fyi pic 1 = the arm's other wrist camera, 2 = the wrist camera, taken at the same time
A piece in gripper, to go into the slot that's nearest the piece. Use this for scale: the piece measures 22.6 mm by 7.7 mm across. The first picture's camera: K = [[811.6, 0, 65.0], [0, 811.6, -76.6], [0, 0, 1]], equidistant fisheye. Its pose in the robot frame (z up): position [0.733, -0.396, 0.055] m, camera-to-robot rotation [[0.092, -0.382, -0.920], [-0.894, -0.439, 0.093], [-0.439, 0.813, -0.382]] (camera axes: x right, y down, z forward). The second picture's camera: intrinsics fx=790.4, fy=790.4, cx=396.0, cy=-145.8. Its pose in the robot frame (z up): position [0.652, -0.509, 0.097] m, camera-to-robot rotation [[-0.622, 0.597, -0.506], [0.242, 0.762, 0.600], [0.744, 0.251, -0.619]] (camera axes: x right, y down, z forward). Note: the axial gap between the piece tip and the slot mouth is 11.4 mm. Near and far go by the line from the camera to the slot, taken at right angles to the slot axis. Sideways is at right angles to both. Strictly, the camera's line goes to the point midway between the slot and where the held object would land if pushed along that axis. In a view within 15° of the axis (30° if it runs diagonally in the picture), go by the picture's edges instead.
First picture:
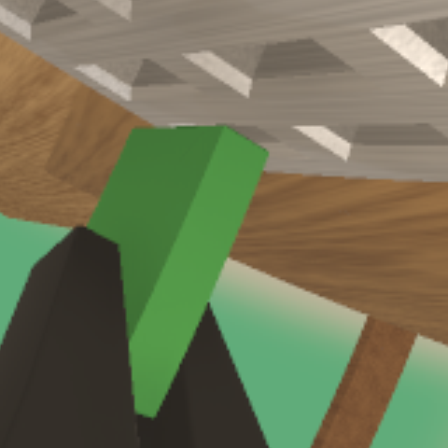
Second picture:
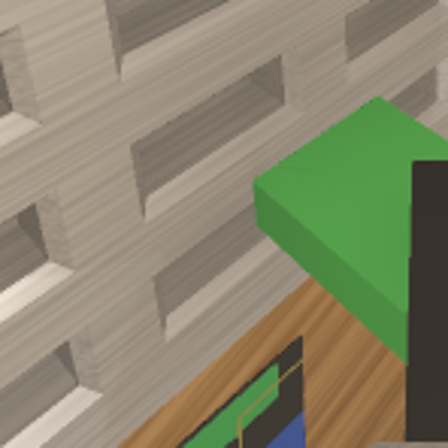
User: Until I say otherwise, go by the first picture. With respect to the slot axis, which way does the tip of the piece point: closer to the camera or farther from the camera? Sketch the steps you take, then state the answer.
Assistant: If it were straight, the piece would be seen about 77° from end-on
It's seen about 75° from end-on
Its back end leans 77 - 75 = 2° closer to the camera, so its tip points farther from the camera
=> Farther

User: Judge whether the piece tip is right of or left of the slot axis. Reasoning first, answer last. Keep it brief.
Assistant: Tip at [196, 138], slot at [275, 72]
Gap along the axis ≈ 11.4 mm
Pushed straight in, it lands at [229, 64]
Its miss has a component of 45.8 px left
Scale that way ≈ 7.34 px/mm
Offset = 45.8 / 7.34 = 6.2 mm
=> Left

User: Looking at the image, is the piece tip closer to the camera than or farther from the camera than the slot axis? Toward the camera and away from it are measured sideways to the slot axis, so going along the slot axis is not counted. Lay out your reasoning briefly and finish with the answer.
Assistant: The first picture: tip at [196, 138], slot at [275, 72]
The second picture: tip at [319, 156], slot at [226, 128]
Let g be the gap along the axis, d the offset away from the first picture's camera, and s the offset to the right in the first picture
s ≈ -6.2 mm
In the first picture it looks 12.1 mm out along the axis: 0.94 g + 0.33 d + 0.01 s = 12.1
In the second picture it looks -4.4 mm across the axis (down is positive): -1.0 d = -4.4
Solving: g = 11.4 mm, d = 4.4 mm
=> Farther

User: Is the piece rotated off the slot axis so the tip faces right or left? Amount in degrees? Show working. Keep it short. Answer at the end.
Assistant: Tip at [196, 138]
20 mm back along its center line: [136, 275]
If it were straight, that would be at [133, 275]
The difference has a component of 2.8 px right
At about 7.76 px/mm, that's 2.8 / 7.76 = 0.4 mm
Its back end leans asin(0.4 / 20) = 1° that way, so its tip points left
=> Left, 1 deg
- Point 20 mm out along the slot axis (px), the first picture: [217, 211]
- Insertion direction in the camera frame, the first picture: [0.44, -0.81, 0.38]
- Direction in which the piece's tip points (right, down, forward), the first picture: [0.43, -0.81, 0.41]
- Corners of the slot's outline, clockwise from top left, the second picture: [145, 148], [290, 60], [293, 110], [154, 204]
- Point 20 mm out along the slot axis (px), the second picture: [324, 202]
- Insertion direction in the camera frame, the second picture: [-0.74, -0.25, 0.62]
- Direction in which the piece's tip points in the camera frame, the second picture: [-0.72, -0.26, 0.64]
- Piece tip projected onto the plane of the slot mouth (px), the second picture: [267, 118]

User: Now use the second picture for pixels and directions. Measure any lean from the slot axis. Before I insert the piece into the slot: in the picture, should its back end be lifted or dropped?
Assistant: Lifted

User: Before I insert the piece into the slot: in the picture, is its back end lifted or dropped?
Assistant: Dropped
